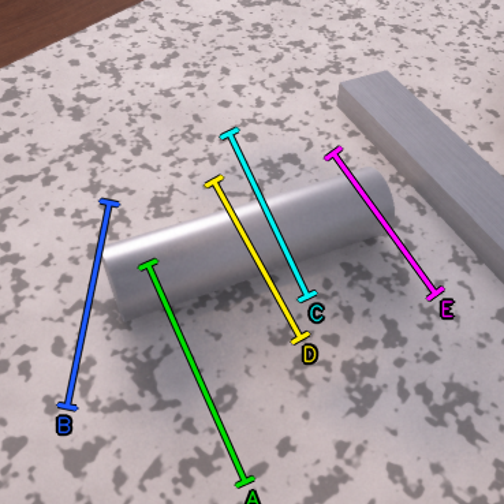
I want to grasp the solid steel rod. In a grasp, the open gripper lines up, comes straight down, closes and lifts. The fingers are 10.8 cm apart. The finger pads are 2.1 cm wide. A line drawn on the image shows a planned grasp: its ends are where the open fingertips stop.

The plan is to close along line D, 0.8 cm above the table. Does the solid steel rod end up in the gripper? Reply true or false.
true
